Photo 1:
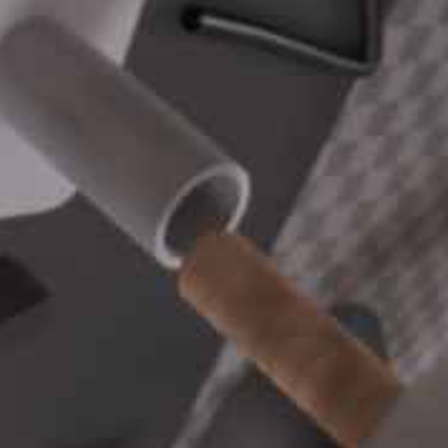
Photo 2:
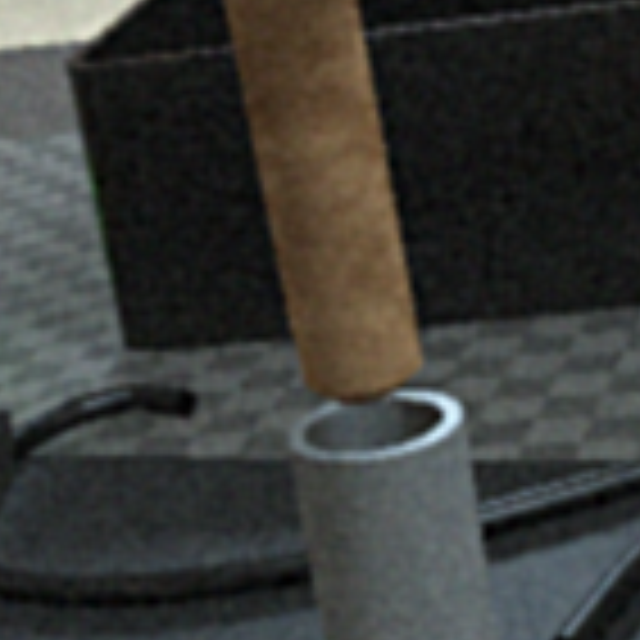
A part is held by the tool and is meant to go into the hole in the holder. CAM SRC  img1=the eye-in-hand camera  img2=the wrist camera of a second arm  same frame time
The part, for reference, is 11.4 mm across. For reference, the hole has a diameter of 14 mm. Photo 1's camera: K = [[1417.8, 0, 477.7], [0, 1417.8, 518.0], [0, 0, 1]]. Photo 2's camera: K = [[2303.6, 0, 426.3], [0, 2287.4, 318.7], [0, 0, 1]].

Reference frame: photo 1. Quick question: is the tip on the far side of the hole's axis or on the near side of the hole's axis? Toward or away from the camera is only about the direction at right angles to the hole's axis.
Near side
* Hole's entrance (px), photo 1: x=203, y=216
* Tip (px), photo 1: x=202, y=256
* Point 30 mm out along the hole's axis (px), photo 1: x=355, y=347
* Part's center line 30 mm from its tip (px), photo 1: x=352, y=394
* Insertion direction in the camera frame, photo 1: [-0.73, -0.64, 0.25]
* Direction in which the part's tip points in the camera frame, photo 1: [-0.70, -0.65, 0.29]
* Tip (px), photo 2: x=365, y=388
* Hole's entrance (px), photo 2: x=374, y=424
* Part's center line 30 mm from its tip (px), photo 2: x=308, y=89
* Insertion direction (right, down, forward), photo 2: [0.15, 0.93, 0.33]
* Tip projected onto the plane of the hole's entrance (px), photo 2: x=375, y=445
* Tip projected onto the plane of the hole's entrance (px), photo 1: x=173, y=231
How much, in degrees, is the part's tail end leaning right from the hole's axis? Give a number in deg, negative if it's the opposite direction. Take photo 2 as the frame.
-1
